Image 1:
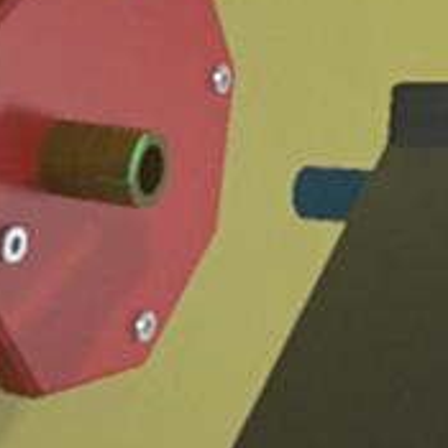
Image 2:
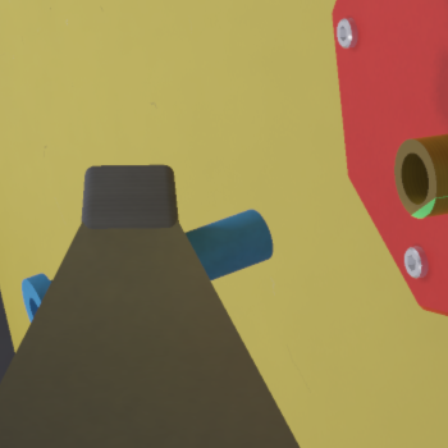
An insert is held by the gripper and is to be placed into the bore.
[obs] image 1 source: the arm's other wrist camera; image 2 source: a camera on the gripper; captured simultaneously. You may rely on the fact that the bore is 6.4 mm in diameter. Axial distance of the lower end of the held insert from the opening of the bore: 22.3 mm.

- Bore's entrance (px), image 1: (150, 170)
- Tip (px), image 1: (306, 192)
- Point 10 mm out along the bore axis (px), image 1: (225, 180)
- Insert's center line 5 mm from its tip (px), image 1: (344, 195)
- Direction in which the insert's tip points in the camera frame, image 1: [-0.89, -0.04, 0.46]
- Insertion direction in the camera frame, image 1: [-0.95, -0.11, 0.30]
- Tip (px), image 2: (259, 234)
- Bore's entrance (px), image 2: (414, 178)
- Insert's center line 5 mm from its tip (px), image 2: (221, 248)
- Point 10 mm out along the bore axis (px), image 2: (340, 189)
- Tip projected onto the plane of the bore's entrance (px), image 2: (430, 207)
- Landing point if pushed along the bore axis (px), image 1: (132, 168)
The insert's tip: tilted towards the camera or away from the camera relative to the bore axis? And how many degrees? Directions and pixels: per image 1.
Away, 10°
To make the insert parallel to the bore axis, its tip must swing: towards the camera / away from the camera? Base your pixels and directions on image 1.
Towards
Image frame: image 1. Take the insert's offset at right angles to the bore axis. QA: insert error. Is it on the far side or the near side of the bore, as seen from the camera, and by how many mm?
Near side, 4.6 mm
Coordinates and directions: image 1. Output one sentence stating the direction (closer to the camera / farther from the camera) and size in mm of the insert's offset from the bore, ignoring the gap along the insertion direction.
The insert is 4.6 mm closer to the camera.
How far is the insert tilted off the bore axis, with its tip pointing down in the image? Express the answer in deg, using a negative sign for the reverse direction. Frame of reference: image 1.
3
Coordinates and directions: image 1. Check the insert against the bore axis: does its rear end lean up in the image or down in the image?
Up
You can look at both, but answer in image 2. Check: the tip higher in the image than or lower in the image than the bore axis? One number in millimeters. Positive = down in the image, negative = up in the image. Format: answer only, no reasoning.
3.8
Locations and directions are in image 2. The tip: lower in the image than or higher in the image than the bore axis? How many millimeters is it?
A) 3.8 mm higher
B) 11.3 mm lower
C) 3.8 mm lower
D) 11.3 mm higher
C
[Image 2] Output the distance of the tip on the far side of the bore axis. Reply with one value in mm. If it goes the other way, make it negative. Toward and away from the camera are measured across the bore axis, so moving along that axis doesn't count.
-2.6
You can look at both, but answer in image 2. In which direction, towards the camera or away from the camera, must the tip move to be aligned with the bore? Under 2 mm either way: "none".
Away
